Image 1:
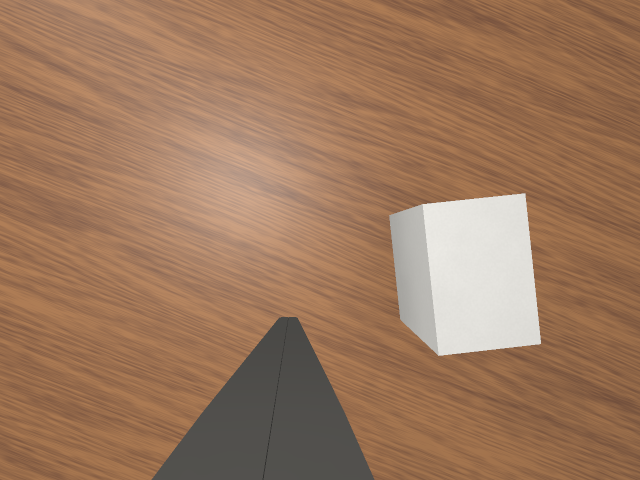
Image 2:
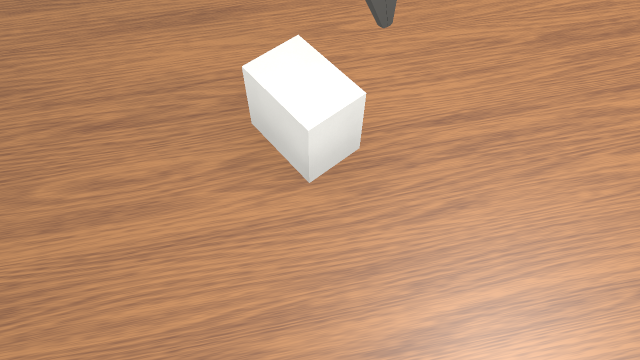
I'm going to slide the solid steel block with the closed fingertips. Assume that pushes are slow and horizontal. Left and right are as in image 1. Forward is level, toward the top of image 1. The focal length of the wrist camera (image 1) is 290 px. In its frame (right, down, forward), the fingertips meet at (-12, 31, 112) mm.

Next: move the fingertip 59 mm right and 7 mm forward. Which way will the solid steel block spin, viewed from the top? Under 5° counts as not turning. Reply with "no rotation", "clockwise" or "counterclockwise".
counterclockwise

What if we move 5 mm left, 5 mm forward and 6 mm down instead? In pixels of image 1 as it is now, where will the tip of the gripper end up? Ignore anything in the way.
(276, 304)

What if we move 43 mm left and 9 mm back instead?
(176, 344)

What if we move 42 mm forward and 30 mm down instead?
(294, 216)
